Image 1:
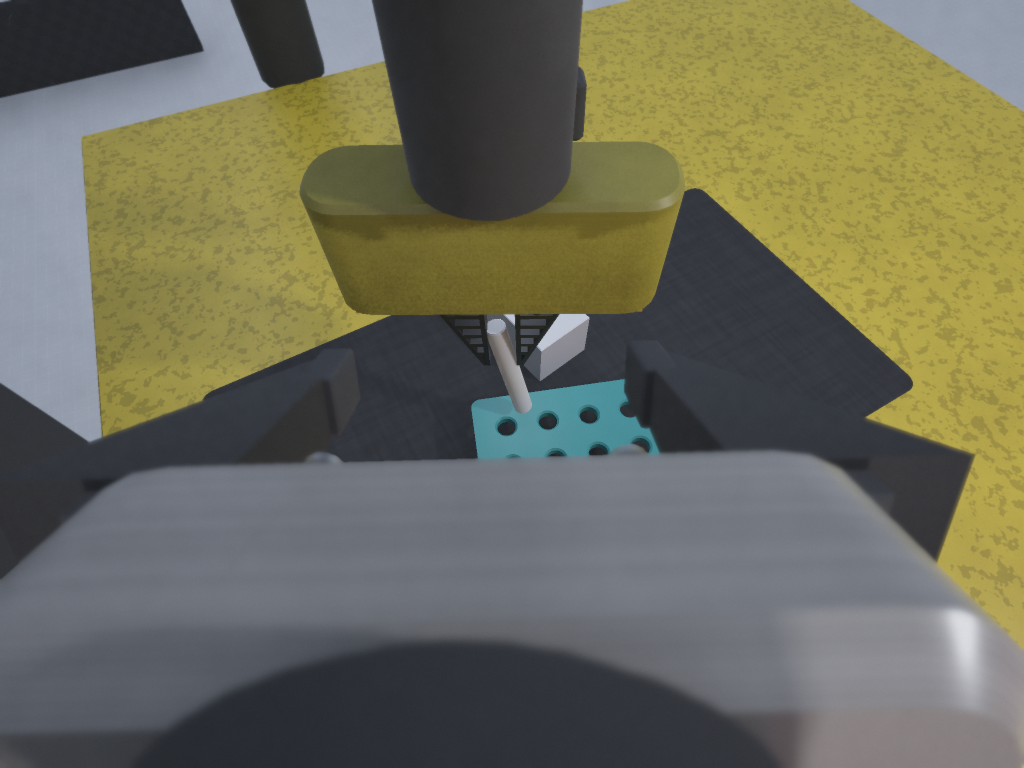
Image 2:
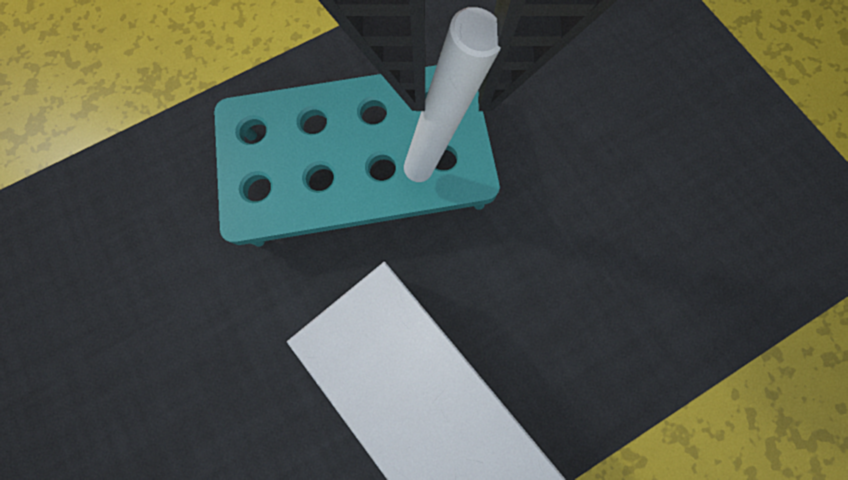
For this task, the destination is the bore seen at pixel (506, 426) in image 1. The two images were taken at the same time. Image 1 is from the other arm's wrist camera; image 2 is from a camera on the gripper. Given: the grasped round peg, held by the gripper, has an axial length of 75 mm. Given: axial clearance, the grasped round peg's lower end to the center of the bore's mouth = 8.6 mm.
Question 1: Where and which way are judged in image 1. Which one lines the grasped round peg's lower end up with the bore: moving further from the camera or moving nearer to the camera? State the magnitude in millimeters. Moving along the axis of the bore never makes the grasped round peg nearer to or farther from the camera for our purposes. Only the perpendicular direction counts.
nearer, 8.8 mm
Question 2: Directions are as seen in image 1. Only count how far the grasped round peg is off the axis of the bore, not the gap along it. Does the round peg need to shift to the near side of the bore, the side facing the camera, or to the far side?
near
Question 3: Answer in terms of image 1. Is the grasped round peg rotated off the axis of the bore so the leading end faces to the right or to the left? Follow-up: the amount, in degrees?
right, 11°
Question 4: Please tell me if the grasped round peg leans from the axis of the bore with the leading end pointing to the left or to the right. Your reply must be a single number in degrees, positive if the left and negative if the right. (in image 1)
-11
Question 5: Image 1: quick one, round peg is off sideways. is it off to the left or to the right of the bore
to the right
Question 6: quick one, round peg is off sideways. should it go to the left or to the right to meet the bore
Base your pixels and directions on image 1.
to the left
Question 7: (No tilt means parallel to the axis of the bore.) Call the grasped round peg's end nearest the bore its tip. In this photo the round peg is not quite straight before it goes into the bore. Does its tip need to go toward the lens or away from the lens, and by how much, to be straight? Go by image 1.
Away from the lens, 3°
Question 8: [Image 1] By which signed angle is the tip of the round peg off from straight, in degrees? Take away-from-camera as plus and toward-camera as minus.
-3°
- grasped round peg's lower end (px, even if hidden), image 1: (523, 406)
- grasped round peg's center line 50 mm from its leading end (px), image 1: (505, 357)
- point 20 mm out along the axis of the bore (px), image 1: (505, 410)
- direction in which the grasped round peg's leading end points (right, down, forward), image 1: [0.20, 0.55, 0.81]
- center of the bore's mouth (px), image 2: (443, 156)
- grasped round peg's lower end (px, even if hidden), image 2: (418, 168)
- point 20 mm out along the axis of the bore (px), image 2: (445, 132)
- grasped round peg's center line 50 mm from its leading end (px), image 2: (448, 99)
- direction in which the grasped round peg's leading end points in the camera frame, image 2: [-0.18, 0.19, 0.97]
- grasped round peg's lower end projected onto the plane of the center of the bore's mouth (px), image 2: (418, 177)
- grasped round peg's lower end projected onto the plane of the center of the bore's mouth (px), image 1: (523, 413)
